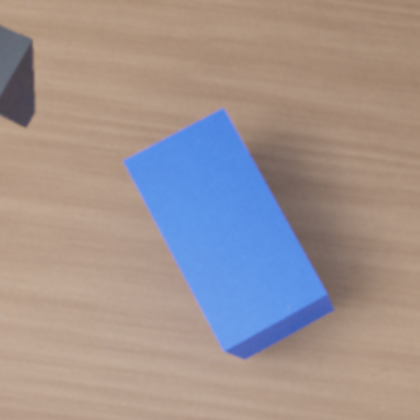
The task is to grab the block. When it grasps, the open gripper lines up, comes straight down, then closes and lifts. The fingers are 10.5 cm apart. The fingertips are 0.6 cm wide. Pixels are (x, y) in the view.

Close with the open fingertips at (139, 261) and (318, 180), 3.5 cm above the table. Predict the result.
It's held firmly, and lifts cleanly.
